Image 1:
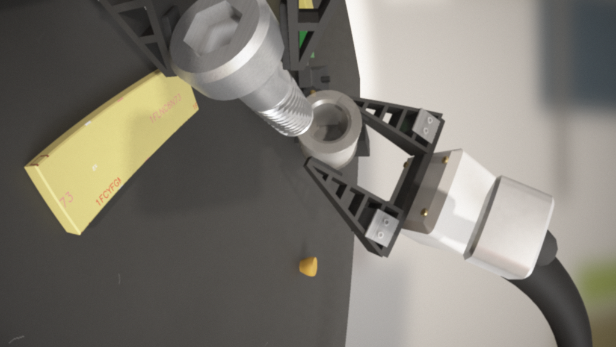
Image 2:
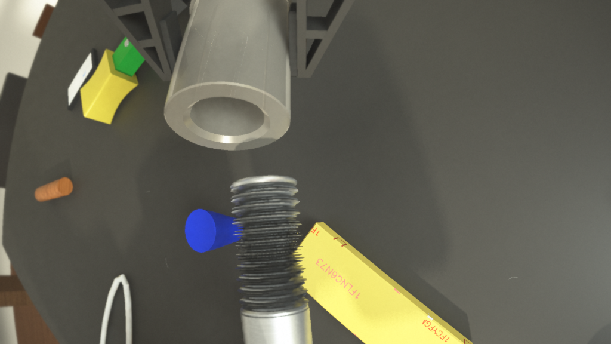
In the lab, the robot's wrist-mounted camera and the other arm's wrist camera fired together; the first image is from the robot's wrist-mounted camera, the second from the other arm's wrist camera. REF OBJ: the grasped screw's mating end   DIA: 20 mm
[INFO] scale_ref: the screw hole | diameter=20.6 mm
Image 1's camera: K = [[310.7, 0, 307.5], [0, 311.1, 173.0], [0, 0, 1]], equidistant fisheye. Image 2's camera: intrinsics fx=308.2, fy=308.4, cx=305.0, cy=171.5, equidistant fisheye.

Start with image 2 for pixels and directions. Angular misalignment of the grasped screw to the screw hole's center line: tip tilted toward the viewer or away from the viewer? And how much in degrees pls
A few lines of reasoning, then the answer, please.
If it were straight, the grasped screw would be seen about 70° from end-on
It's seen about 79° from end-on
Its back end leans 79 - 70 = 9° away from the viewer, so its tip points toward the viewer
Final answer: 9 degrees toward
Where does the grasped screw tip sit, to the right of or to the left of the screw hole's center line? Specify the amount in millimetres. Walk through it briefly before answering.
Tip at [263, 182], screw hole at [226, 122]
Gap along the axis ≈ 12.3 mm
Pushed straight in, it lands at [264, 144]
Its miss has a component of 39.6 px to the right
Scale that way ≈ 3.47 px/mm
Offset = 39.6 / 3.47 = 11.4 mm
Final answer: 11.4 mm right
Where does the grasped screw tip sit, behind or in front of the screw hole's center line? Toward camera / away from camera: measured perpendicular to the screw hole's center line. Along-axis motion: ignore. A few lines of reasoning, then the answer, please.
Image 2: tip at [263, 182], screw hole at [226, 122]
Image 1: tip at [293, 117], screw hole at [328, 120]
Let g be the gap along the axis, d the offset away from image 2's camera, and s the offset to the right in image 2
s ≈ 11.4 mm
In image 2 it looks 15.9 mm out along the axis: 0.86 g + 0.51 d - 0.04 s = 15.9
In image 1 it looks -16.0 mm across the axis (right is positive): -0.79 d - 0.62 s = -16.0
Solving: g = 12.3 mm, d = 11.3 mm
Final answer: Behind
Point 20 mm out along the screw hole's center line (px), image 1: [327, 107]
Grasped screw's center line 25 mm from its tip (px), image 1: [275, 97]
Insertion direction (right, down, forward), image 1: [0.07, 0.14, 0.99]
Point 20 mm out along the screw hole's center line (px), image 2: [220, 193]
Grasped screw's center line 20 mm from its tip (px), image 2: [269, 252]
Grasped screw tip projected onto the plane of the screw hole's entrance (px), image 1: [296, 124]
